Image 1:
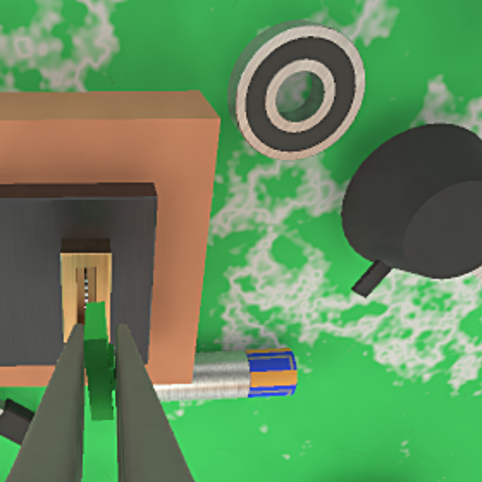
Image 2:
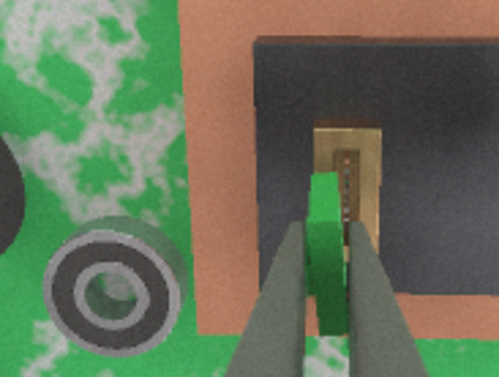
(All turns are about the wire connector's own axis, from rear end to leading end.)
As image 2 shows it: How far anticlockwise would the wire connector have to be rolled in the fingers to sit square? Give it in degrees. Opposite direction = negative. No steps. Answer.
-5
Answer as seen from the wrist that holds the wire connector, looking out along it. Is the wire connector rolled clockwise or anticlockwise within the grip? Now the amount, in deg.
Anticlockwise, 5°
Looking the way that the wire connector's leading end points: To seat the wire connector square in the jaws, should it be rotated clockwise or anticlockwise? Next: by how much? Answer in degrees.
Clockwise, 5°
